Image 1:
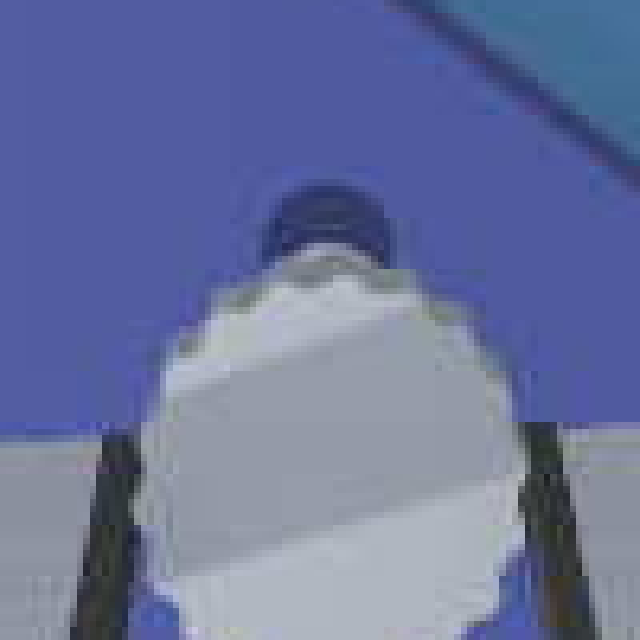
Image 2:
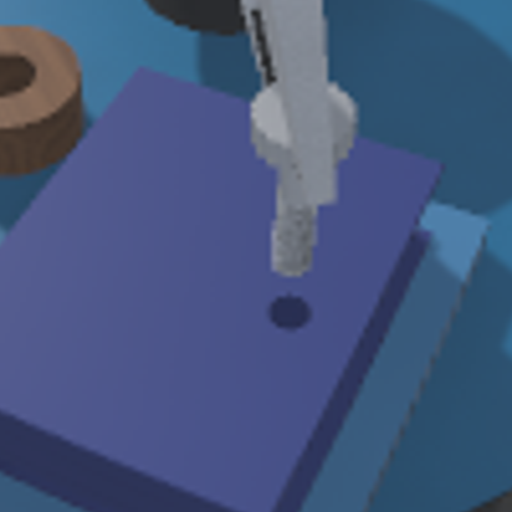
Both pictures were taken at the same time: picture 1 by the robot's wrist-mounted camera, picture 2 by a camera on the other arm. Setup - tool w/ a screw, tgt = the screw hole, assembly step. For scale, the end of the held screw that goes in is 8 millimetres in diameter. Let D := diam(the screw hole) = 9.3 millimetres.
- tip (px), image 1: (329, 306)
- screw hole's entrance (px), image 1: (328, 253)
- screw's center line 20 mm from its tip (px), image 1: (329, 379)
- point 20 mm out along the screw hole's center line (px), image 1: (328, 313)
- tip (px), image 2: (292, 262)
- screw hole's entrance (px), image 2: (289, 312)
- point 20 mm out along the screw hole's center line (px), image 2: (294, 251)
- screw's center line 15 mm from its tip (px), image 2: (296, 213)
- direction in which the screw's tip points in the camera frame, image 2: [-0.02, 0.79, 0.62]
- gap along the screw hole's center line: 16.6 mm
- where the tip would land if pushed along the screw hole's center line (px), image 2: (288, 312)
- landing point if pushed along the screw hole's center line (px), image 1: (328, 257)
